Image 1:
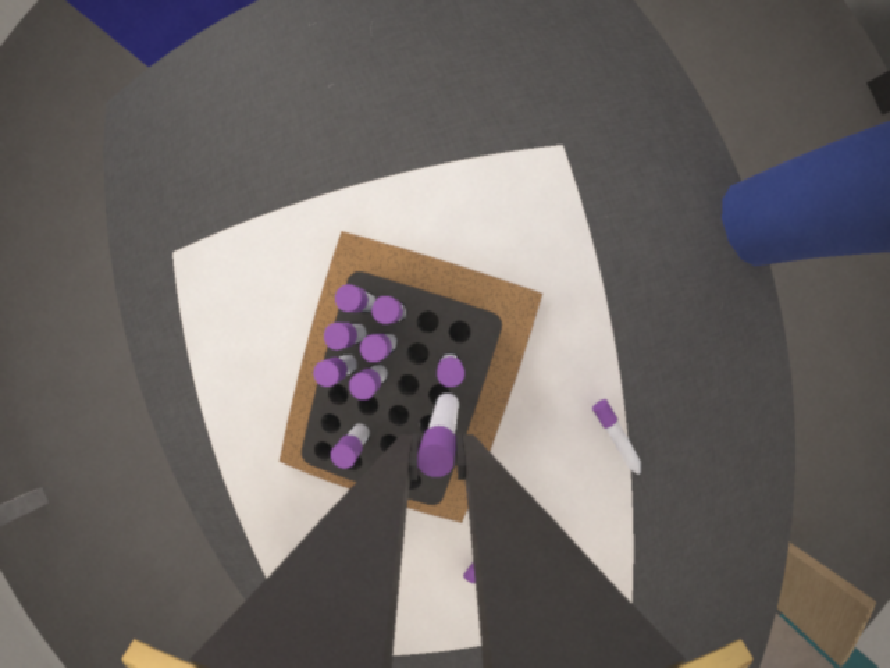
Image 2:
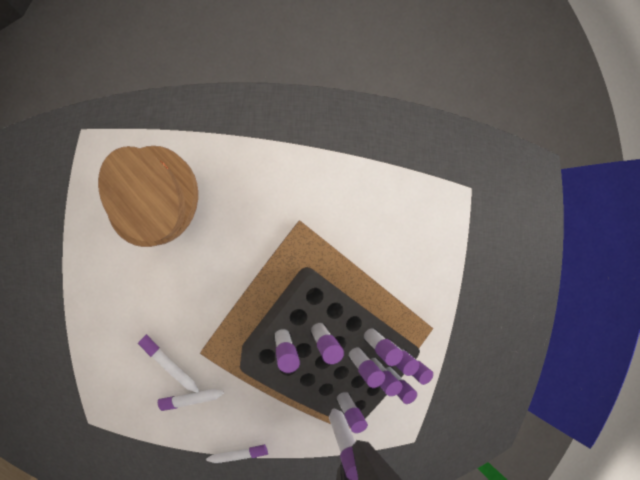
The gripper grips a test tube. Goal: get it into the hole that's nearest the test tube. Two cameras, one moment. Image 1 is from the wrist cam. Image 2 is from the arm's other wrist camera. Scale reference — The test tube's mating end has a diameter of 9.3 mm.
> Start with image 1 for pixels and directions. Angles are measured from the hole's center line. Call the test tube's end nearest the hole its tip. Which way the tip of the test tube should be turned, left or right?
It should be turned to the left.
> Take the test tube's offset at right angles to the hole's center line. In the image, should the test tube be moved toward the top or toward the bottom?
Bottom
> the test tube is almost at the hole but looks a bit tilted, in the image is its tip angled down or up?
its tip is angled up.
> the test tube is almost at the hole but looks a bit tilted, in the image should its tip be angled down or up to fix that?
its tip should be angled down.
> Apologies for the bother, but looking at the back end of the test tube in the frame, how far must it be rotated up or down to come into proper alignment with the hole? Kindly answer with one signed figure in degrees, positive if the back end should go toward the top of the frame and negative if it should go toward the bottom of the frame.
+7°
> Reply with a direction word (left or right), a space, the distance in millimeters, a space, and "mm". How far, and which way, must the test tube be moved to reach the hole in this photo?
left 4 mm
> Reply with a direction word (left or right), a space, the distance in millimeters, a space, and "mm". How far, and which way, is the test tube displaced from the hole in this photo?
right 4 mm
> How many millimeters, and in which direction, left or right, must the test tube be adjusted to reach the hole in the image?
4 mm, left
